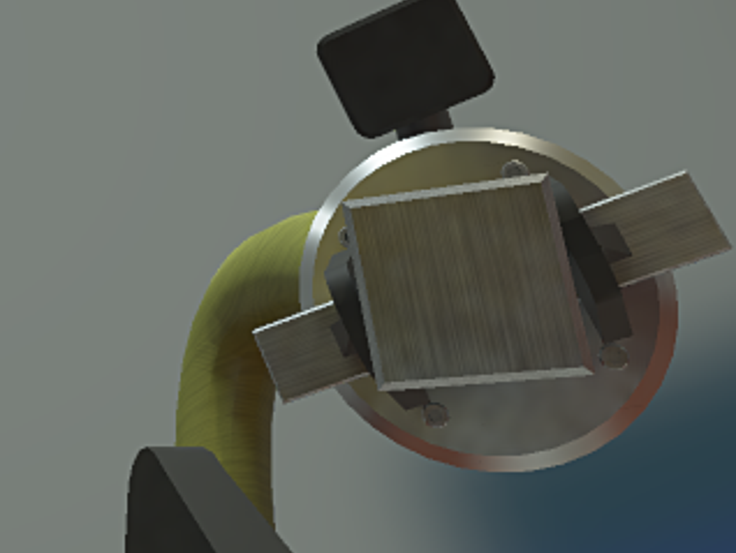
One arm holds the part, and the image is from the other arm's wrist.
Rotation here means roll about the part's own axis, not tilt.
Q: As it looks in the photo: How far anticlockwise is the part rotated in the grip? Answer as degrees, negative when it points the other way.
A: -14
